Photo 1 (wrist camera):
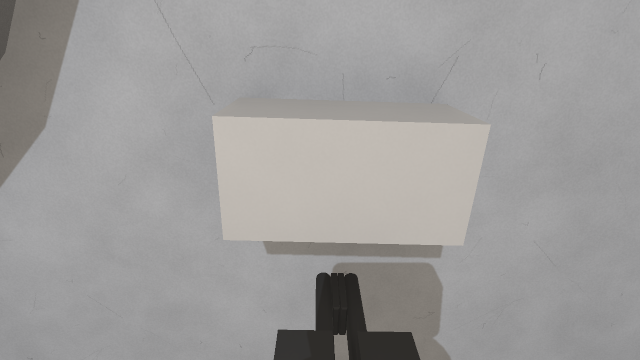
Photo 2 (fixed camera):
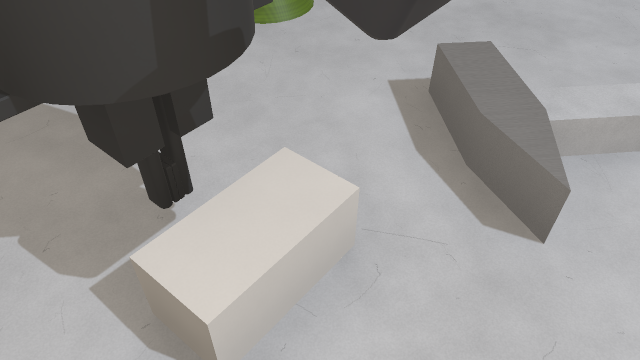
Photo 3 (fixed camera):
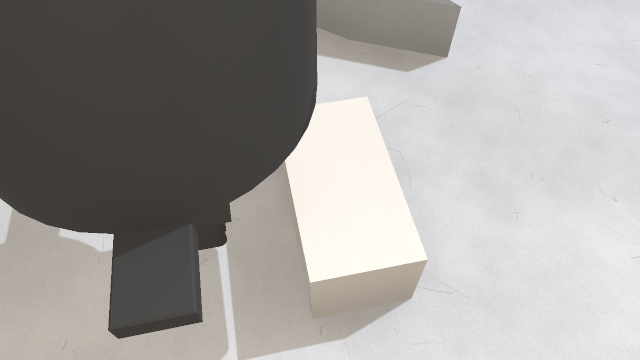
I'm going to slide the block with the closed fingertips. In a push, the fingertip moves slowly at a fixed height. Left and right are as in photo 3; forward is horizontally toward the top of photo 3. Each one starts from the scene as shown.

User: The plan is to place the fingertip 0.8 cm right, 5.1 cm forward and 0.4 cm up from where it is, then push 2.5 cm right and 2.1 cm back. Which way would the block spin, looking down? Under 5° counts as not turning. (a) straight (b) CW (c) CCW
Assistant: b

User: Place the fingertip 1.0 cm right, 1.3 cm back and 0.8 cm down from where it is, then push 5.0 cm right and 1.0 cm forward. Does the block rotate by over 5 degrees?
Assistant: Yes.

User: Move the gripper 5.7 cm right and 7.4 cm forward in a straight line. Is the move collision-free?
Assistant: No.

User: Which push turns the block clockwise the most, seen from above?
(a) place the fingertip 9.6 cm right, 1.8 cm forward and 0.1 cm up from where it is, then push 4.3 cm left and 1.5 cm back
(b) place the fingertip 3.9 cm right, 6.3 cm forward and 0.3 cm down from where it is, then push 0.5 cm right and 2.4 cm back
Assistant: (a)

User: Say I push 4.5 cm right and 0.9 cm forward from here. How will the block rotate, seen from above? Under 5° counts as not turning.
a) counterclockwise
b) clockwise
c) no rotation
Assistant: c

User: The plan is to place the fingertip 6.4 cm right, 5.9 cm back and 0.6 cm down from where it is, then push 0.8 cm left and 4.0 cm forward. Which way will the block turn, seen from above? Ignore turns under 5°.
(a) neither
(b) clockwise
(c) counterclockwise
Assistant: a

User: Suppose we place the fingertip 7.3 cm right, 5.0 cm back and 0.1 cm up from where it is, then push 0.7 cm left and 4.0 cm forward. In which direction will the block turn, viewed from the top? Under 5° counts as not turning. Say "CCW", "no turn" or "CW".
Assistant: CCW

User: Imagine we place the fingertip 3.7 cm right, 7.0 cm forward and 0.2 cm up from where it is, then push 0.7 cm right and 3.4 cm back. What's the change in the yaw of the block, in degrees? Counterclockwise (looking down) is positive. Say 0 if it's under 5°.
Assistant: 0

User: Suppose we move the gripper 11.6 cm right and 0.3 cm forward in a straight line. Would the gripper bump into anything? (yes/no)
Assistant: yes

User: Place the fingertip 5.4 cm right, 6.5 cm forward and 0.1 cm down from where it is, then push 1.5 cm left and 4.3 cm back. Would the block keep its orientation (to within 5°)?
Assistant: No

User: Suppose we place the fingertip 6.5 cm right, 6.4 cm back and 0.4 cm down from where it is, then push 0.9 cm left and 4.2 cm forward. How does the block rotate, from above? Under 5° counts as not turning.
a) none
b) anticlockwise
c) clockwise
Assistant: a

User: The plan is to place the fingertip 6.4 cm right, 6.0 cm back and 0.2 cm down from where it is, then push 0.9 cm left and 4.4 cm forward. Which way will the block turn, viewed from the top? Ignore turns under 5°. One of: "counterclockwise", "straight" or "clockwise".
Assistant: straight

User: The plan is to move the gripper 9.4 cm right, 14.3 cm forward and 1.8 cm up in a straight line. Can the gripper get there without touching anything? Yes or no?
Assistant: No
